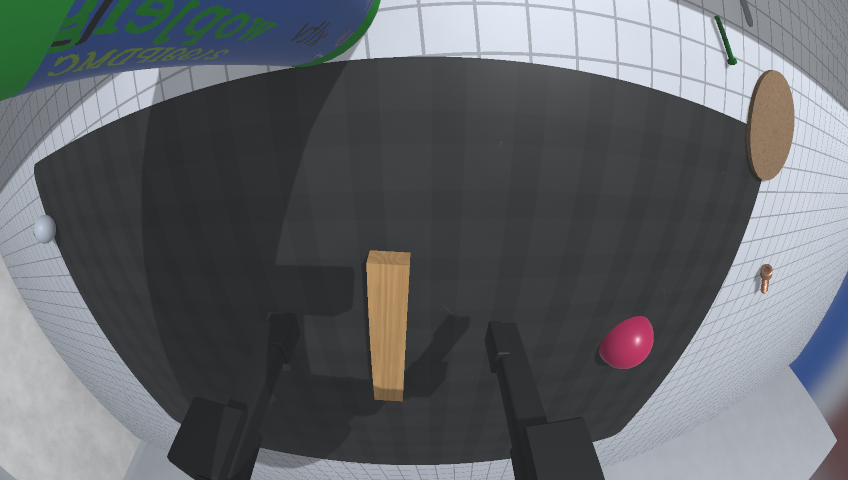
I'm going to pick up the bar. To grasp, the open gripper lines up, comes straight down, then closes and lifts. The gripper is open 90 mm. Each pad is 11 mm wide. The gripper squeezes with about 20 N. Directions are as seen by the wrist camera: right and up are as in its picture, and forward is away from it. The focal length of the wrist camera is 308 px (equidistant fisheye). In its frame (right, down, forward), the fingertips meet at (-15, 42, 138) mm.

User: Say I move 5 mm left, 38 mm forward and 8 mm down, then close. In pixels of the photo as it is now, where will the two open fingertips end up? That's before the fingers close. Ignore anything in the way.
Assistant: (315, 319) and (465, 325)

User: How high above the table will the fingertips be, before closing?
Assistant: 7 mm

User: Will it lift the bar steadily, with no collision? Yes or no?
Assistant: Yes
